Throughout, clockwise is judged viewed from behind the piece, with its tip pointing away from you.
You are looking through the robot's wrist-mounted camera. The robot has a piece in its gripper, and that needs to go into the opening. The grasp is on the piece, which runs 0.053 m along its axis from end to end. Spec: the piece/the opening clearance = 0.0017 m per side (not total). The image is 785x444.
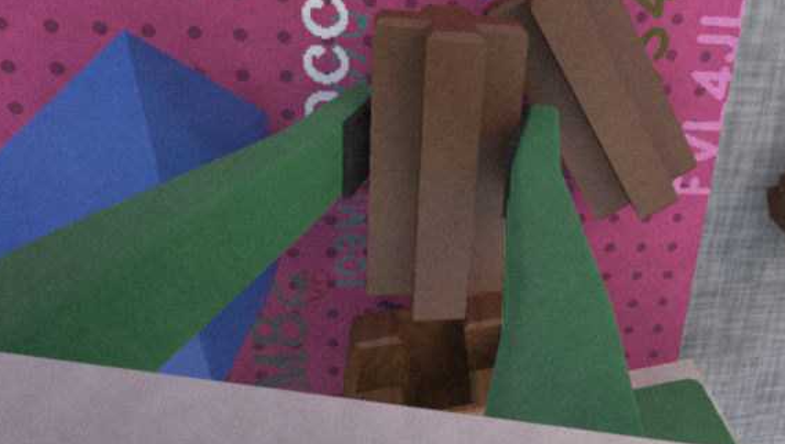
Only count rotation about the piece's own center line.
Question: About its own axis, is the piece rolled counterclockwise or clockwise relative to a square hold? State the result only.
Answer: Counterclockwise
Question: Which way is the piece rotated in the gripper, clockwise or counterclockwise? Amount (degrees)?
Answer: Counterclockwise, 16°
